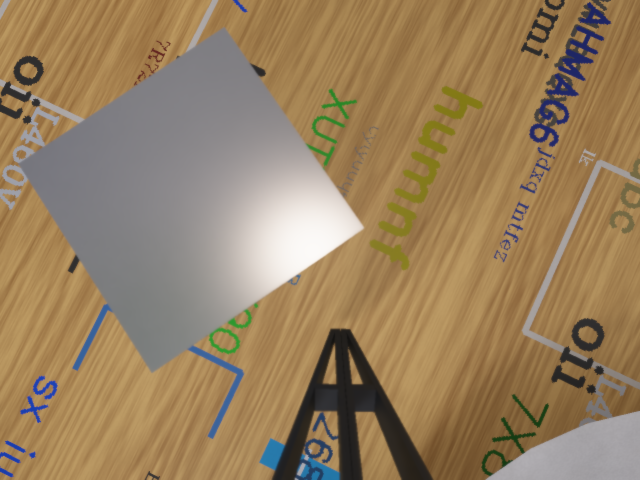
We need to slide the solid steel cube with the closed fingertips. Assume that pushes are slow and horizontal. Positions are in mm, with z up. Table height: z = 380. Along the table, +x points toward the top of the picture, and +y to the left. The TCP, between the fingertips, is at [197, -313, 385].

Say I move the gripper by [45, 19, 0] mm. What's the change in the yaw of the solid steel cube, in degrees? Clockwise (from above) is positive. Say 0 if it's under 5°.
-22

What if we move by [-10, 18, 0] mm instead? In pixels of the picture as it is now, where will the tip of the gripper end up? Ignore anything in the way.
[289, 360]
